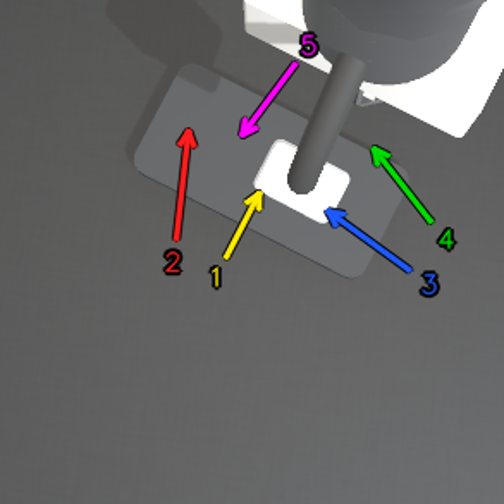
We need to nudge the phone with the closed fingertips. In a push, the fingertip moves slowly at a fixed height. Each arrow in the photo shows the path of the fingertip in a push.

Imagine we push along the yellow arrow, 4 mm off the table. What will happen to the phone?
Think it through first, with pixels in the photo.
The push goes from [226, 257] to [259, 193].
In the photo, it goes mostly up.
The center of mass is at [271, 171].
The push's line passes through the center of mass.
Pushing up, through the center of mass, slides it with almost no turn.
Answer: It slides along with almost no turn.
